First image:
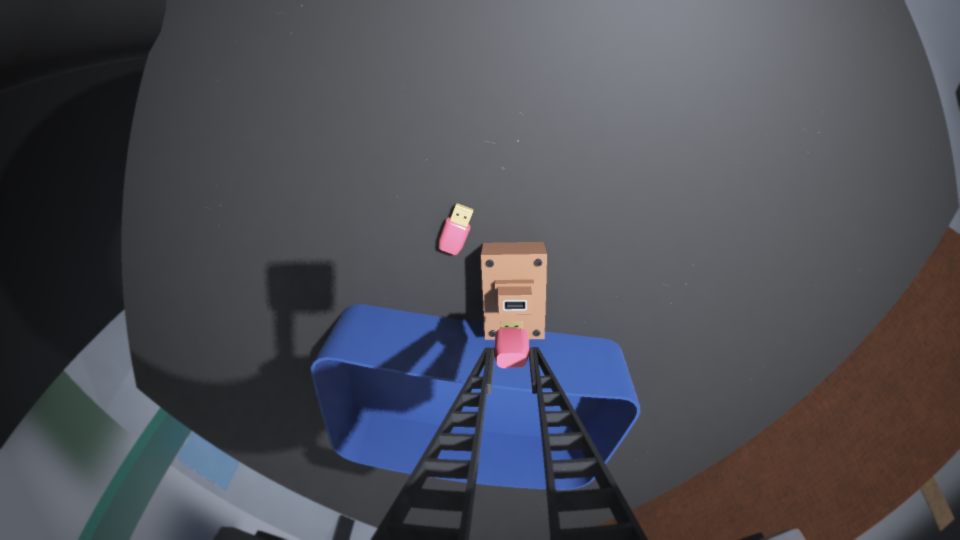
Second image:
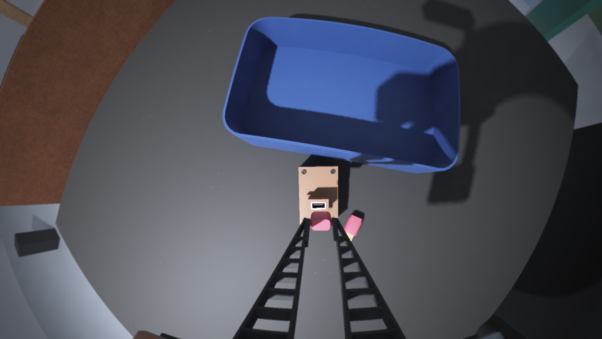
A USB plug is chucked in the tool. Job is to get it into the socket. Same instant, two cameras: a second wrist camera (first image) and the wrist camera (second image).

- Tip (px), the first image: (511, 324)
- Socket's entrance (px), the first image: (515, 305)
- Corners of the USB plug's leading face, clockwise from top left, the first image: (500, 320), (522, 320), (522, 327), (500, 328)
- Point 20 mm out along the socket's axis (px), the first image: (515, 322)
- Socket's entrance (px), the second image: (318, 205)
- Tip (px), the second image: (320, 213)
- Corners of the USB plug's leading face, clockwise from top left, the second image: (314, 211), (327, 211), (327, 215), (314, 216)
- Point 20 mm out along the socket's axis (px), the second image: (318, 210)
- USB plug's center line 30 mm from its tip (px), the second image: (320, 223)
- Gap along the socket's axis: 25 mm
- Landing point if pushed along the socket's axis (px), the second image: (320, 207)
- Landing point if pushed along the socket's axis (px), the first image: (511, 303)

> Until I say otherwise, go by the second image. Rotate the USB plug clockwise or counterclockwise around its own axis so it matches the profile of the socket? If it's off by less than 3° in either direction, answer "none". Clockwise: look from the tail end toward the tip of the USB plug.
none

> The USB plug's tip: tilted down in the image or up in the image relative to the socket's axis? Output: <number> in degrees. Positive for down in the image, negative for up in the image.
0

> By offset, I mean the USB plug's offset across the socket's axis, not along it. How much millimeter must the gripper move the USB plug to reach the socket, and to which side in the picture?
2 mm to the left

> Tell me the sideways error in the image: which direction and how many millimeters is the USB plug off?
Right, 2 mm

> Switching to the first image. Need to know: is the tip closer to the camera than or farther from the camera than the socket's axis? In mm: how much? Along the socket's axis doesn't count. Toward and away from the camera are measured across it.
Closer, 2 mm

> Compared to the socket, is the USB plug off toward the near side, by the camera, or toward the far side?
Toward the near side, 2 mm.
